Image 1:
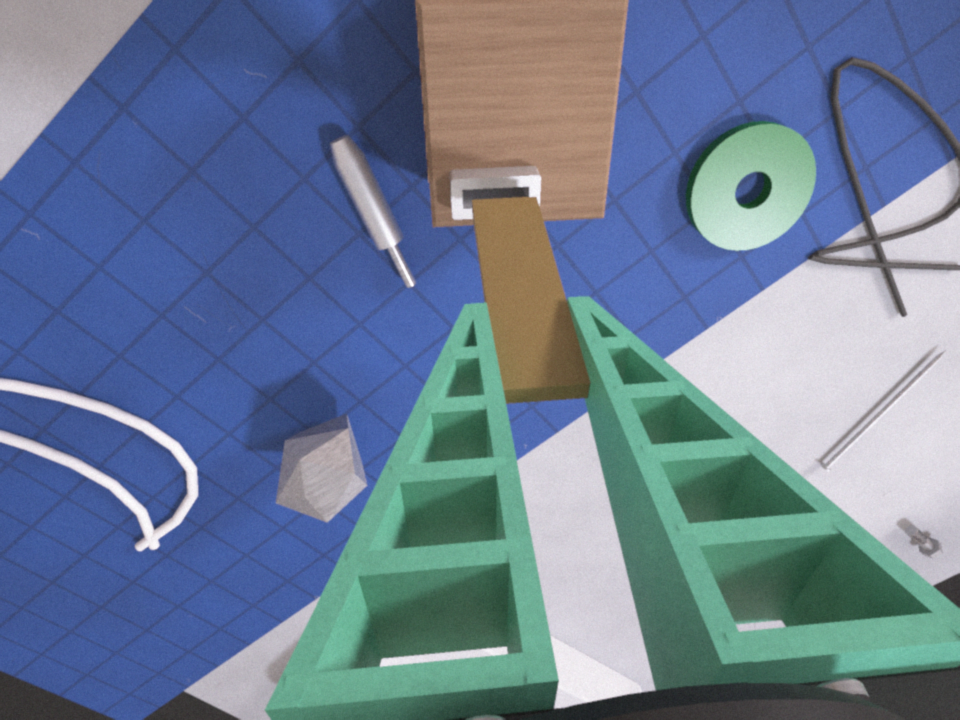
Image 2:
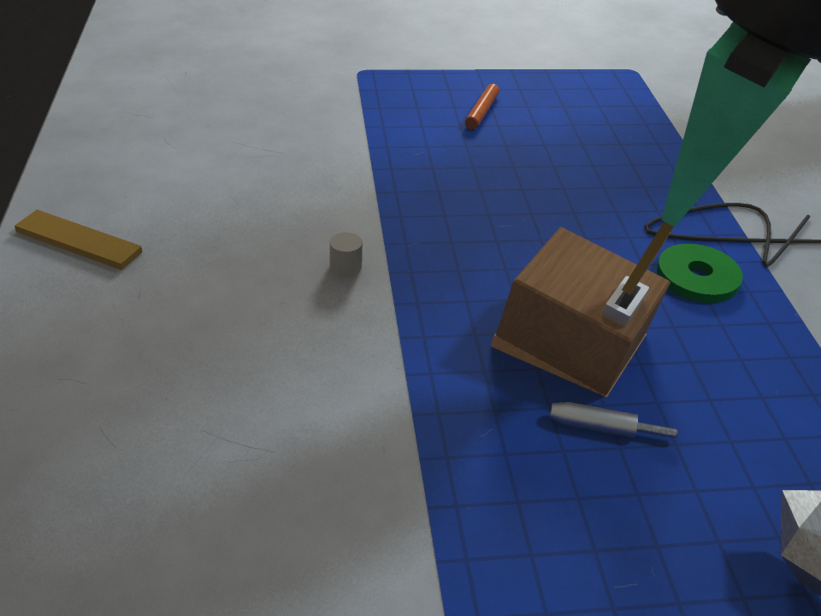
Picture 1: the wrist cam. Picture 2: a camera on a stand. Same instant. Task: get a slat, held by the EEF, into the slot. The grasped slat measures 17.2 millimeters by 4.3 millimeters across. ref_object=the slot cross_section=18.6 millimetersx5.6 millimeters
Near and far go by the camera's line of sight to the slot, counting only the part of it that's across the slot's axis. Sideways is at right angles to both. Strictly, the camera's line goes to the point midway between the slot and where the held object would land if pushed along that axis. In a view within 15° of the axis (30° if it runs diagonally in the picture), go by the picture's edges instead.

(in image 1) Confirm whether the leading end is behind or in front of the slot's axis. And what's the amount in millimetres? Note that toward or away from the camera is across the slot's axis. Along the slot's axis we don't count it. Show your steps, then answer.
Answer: Image 1: leading end at (504, 205), slot at (496, 197)
Image 2: leading end at (632, 282), slot at (628, 295)
Let g be the gap along the axis, d the offset away from image 1's camera, and s the offset to the right in image 1
s ≈ 1.6 mm
In image 1 it looks 2.4 mm out along the axis: 0.41 g + 0.91 d - 0.01 s = 2.4
In image 2 it looks 6.0 mm out along the axis: 0.78 g + 0.08 d + 0.62 s = 6.0
Solving: g = 6.4 mm, d = -0.2 mm
So: In front, 0.2 mm
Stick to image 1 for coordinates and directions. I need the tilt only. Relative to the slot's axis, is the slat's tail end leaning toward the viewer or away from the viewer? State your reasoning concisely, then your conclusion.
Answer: Leading end at (504, 205)
50 mm back along its center line: (530, 327)
If it were straight, that would be at (532, 306)
The difference has a component of 20.4 px away from the viewer
At about 3.94 px/mm, that's 20.4 / 3.94 = 5.2 mm
Its tail end leans asin(5.2 / 50) = 6° that way, so its leading end points toward the viewer
So: Away
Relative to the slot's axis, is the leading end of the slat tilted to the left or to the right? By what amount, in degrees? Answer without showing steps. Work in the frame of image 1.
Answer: Right, 2°
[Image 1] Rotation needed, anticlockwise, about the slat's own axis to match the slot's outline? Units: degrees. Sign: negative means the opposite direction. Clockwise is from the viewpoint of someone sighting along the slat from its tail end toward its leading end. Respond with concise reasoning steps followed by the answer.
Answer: Across its leading end, its midline runs from (472, 206) to (536, 203)
Matched to the slot, that would run from (472, 206) to (536, 203)
So it's rolled about 0°
So: 0
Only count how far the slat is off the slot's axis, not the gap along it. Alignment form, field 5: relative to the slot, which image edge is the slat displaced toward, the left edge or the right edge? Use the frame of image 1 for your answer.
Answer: Right edge
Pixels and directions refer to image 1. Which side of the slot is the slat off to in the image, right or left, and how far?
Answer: Right, 1.6 mm
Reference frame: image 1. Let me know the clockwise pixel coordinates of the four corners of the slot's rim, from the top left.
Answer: (462, 189), (529, 186), (529, 205), (462, 209)
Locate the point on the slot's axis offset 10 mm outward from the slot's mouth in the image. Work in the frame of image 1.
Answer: (500, 213)
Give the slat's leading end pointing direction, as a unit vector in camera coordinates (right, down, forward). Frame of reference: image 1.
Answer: [-0.09, -0.70, 0.71]
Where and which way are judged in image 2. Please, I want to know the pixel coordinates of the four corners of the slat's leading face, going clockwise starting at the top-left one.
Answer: (635, 269), (643, 275), (629, 295), (621, 290)
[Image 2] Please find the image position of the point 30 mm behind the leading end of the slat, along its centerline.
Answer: (662, 234)
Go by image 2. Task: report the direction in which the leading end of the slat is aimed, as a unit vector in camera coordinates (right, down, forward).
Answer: [-0.25, 0.65, 0.72]
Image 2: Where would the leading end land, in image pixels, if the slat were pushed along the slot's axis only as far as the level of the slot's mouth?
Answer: (627, 293)
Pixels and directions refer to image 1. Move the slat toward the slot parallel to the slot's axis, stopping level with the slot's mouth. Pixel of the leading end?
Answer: (501, 195)
